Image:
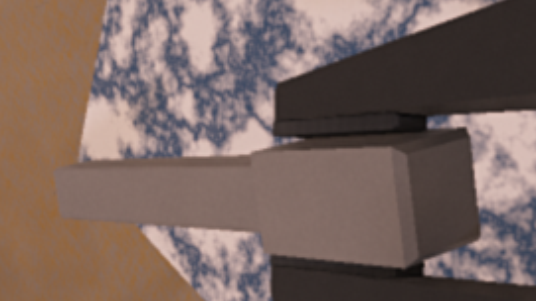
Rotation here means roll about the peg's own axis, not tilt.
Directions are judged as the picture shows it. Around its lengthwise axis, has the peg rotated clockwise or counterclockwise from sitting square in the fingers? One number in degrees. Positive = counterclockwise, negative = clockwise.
12.2
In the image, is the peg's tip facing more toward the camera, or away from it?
Away
